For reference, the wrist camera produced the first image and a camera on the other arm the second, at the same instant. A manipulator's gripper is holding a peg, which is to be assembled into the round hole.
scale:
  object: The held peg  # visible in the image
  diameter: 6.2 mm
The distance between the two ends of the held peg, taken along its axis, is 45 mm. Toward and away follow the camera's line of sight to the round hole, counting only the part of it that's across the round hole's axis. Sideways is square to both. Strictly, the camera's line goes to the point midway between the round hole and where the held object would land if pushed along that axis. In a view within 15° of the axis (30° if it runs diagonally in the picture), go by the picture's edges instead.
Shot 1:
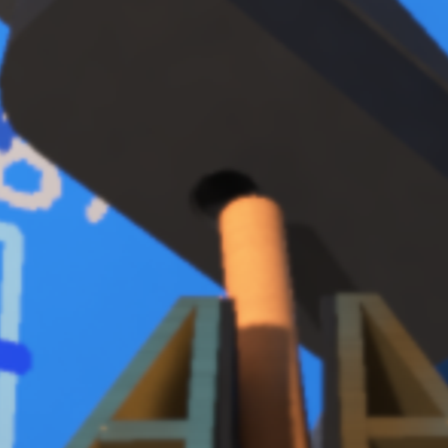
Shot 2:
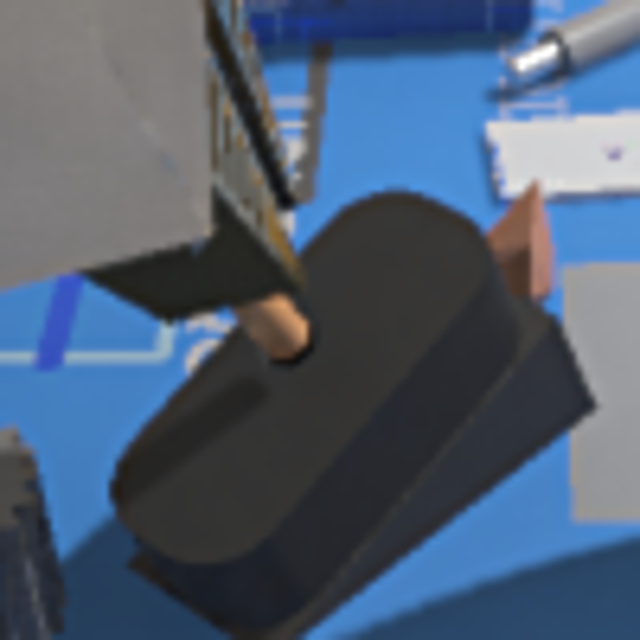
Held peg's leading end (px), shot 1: (251, 219)
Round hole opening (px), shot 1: (227, 200)
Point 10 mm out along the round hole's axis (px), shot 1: (224, 264)
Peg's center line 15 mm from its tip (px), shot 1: (264, 335)
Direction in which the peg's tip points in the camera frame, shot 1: [-0.09, -0.59, 0.80]
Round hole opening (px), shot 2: (287, 344)
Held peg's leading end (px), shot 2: (285, 337)
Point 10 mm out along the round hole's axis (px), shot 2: (261, 299)
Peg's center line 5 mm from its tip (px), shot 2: (268, 318)
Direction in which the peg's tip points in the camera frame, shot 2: [0.36, 0.40, 0.84]
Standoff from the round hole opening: 5 mm
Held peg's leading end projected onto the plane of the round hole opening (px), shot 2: (297, 358)
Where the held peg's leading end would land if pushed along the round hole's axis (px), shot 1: (252, 190)
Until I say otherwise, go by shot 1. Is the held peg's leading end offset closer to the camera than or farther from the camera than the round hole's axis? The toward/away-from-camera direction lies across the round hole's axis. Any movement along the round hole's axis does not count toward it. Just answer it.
Closer
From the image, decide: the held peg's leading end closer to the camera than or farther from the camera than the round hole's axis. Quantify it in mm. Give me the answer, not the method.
1 mm closer
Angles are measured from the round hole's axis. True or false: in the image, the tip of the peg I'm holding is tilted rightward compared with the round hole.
False
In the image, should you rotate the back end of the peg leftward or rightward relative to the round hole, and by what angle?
Leftward, 6°
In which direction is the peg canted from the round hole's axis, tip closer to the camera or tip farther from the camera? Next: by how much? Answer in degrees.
6° closer
